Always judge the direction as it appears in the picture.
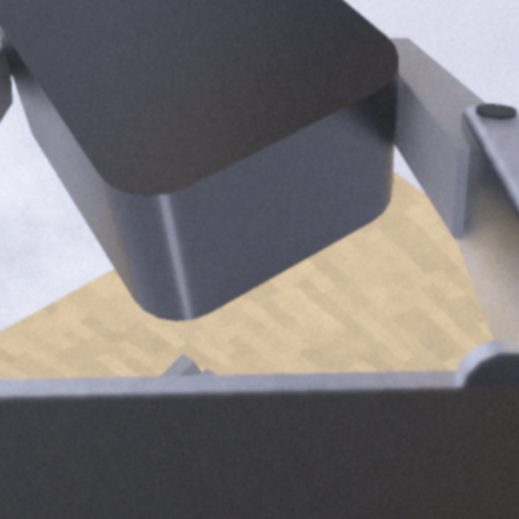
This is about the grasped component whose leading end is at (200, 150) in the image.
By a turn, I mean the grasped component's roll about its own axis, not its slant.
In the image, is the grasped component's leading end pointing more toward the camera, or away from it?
away
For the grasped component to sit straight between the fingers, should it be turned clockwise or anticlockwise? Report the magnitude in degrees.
29 degrees clockwise
